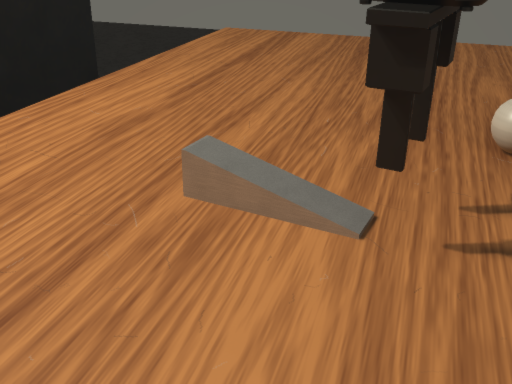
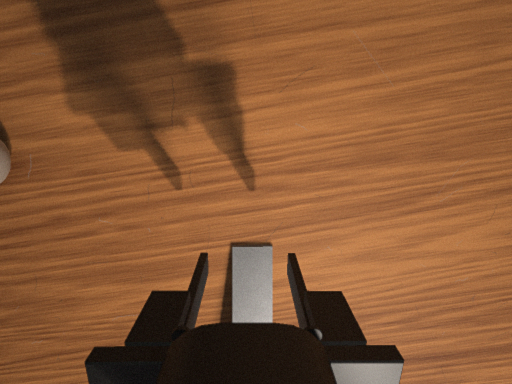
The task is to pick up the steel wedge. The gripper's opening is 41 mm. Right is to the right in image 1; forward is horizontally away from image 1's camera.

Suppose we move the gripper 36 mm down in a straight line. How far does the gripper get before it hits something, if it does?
All the way
